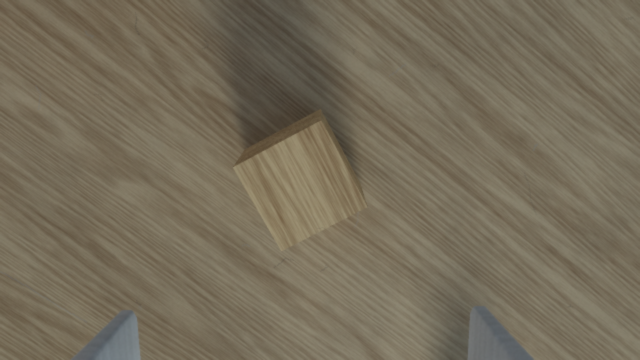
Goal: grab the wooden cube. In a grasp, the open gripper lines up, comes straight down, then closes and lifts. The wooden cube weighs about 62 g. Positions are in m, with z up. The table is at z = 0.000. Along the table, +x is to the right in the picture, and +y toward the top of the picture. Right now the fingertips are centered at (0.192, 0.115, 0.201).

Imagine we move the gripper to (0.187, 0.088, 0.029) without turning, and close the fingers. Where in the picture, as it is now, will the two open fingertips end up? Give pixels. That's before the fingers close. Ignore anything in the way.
(232, 224) and (371, 222)

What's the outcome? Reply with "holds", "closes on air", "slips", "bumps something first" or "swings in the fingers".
slips
